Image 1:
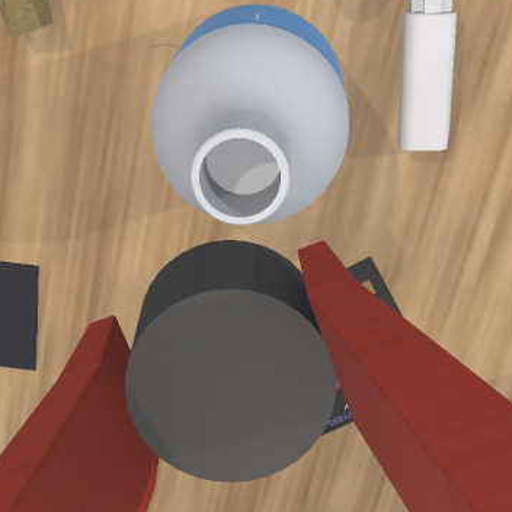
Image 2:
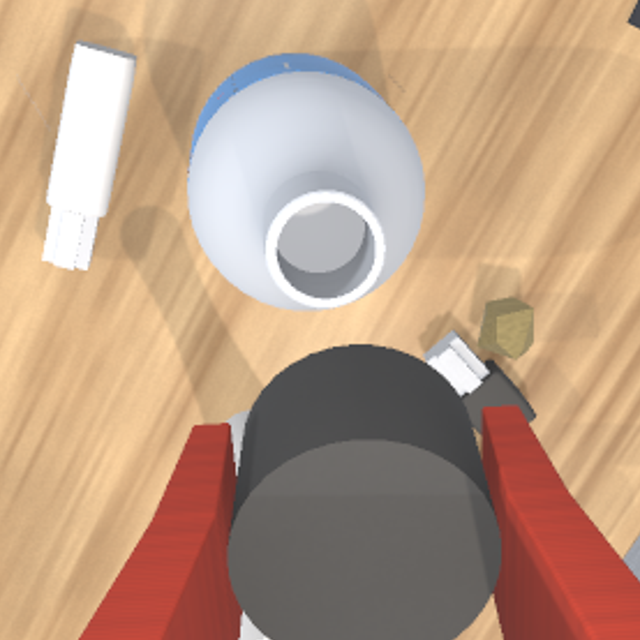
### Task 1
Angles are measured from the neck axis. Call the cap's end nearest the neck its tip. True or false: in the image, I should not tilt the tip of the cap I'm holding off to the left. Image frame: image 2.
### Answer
False
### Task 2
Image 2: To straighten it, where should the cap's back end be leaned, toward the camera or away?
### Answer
It should be leaned toward the camera.
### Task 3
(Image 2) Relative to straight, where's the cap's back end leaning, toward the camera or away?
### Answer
It's leaning away from the camera.
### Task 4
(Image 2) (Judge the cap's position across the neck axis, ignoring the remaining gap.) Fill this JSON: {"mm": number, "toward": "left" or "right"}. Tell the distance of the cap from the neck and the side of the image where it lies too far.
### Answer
{"mm": 3.9, "toward": "left"}
